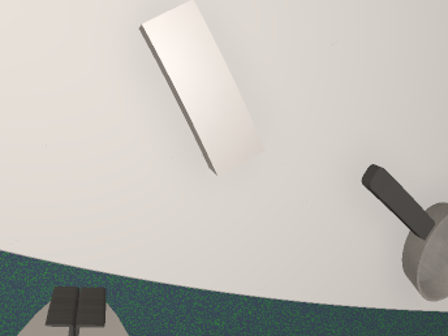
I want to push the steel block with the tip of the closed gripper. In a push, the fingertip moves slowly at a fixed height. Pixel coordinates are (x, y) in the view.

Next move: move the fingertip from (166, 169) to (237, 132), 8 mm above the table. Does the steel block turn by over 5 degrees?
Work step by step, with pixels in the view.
In the view, it goes mostly right.
The center of mass is at (203, 88).
The push's line passes below the center of mass.
Pushing right, below the center of mass, turns it counterclockwise.
Answer: Yes
